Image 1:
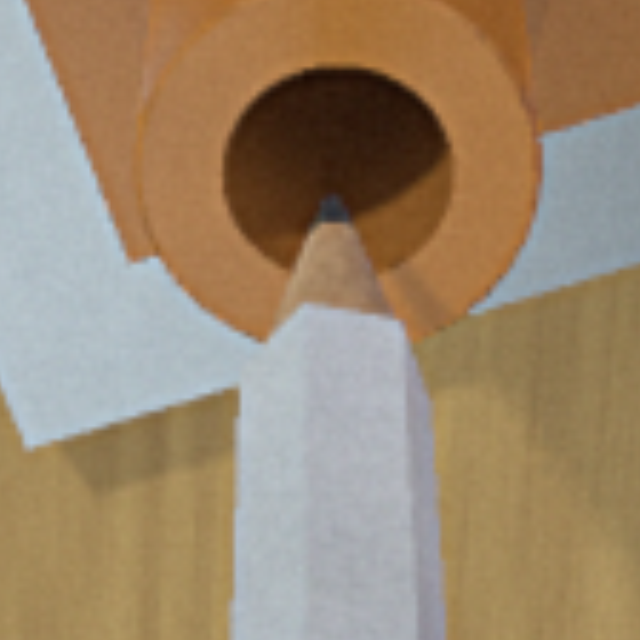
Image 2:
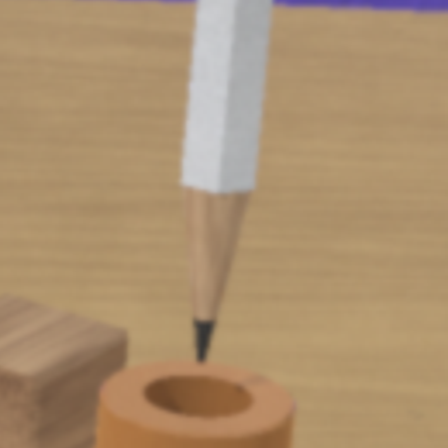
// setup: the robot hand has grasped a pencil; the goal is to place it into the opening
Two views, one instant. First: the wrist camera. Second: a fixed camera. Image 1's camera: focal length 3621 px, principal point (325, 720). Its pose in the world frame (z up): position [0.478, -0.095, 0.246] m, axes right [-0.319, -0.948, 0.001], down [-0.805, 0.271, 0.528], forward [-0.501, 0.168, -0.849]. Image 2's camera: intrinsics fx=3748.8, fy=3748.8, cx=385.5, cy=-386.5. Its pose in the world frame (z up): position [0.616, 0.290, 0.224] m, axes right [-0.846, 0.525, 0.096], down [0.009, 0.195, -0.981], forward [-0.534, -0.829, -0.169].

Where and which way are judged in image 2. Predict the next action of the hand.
It's lined up and straight, so guide it straight in.
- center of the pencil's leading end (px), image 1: (332, 204)
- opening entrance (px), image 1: (338, 175)
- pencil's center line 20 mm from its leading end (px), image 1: (335, 365)
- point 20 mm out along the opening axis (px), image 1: (339, 329)
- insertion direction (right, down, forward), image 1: [0.00, -0.53, 0.85]
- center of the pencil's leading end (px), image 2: (200, 361)
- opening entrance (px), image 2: (198, 396)
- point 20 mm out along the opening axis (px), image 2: (213, 234)
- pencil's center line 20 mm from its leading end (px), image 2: (216, 199)
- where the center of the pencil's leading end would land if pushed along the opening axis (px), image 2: (197, 397)
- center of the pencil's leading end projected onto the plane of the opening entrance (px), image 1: (332, 172)

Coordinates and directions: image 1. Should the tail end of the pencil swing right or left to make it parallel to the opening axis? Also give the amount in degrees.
0.3° left
